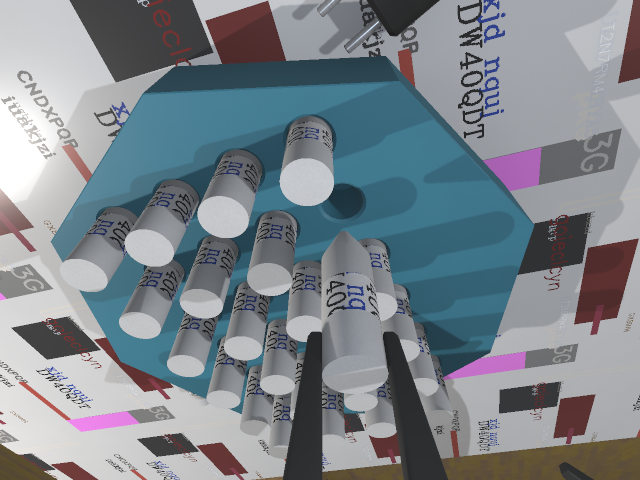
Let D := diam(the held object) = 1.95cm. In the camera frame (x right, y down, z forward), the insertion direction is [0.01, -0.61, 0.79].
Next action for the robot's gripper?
It's lined up and straight, so push it straight in.
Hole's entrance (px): [342, 203]
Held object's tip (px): [343, 235]
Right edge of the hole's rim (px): [363, 202]
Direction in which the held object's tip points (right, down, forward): [0.00, -0.61, 0.79]
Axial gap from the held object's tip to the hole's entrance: 25.8 mm
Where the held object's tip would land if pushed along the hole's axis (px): [341, 203]
